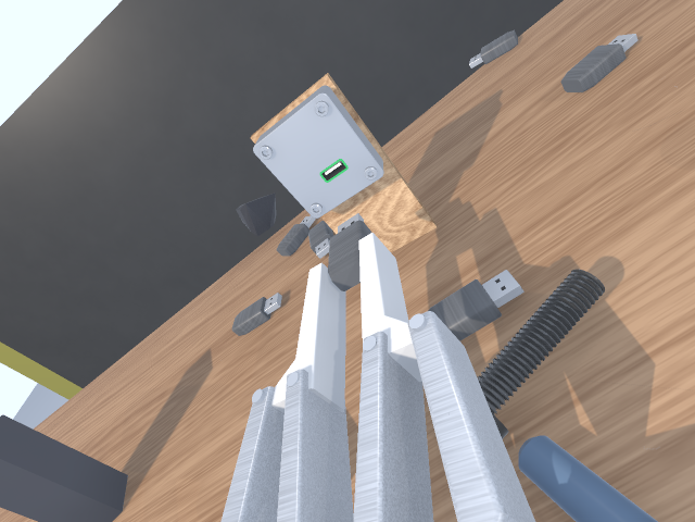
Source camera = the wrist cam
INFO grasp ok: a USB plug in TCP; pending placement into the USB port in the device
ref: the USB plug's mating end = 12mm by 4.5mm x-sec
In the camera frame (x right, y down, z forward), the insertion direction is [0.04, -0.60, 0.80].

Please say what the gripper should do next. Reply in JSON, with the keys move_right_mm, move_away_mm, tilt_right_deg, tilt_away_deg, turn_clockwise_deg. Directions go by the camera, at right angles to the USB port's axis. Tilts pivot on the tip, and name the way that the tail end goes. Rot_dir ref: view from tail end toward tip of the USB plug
{"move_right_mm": -10.9, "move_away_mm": -13.0, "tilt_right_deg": -2, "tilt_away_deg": 2, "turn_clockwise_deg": 0}
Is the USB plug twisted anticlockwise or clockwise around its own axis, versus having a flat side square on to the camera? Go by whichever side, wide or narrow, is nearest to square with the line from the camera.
anticlockwise
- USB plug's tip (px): (350, 222)
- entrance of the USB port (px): (333, 170)
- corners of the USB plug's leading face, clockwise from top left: (337, 226), (358, 212), (364, 219), (343, 232)
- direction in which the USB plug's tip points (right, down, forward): [0.00, -0.58, 0.81]
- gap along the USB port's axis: 25.3 mm
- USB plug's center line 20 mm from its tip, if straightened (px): (349, 247)
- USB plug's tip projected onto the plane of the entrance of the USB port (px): (352, 196)
